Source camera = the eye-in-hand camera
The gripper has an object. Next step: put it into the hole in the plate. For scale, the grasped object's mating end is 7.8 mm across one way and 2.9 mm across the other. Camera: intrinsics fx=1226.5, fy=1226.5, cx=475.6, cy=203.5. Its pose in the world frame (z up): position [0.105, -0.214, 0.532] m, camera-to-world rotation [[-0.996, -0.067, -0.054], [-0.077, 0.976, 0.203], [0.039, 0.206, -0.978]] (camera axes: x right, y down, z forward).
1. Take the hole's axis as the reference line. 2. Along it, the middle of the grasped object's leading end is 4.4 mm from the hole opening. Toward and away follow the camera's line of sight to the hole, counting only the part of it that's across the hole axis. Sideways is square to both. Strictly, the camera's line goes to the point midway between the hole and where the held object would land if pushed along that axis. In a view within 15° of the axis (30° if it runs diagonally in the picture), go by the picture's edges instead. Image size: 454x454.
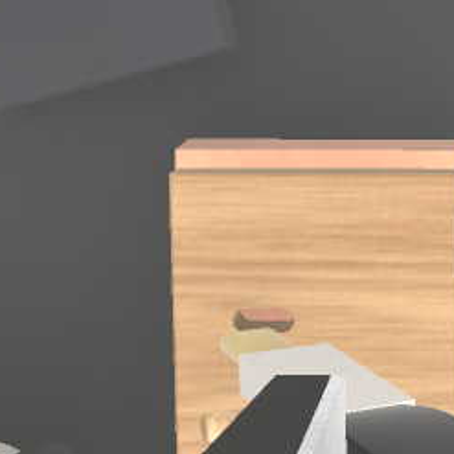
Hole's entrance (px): (263, 320)
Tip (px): (247, 340)
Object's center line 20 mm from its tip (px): (300, 380)
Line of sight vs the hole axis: 15°
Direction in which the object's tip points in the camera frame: [-0.48, -0.14, 0.87]
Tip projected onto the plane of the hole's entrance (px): (252, 332)

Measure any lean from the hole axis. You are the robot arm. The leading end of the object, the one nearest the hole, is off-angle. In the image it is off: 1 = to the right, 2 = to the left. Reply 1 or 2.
2

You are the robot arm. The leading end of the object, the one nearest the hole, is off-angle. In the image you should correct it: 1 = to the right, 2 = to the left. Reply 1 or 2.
1

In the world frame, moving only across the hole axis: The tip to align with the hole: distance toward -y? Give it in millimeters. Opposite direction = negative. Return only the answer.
+2

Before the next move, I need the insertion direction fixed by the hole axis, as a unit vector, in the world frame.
[0.00, 0.07, -1.00]

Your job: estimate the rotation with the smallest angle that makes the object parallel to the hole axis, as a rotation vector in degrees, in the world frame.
[-1, 26, 2]

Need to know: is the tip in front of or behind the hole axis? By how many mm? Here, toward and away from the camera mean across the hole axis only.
2 mm behind

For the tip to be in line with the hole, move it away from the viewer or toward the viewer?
Toward

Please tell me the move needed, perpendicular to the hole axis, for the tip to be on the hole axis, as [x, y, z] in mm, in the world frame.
[-1.4, -1.7, -0.1]
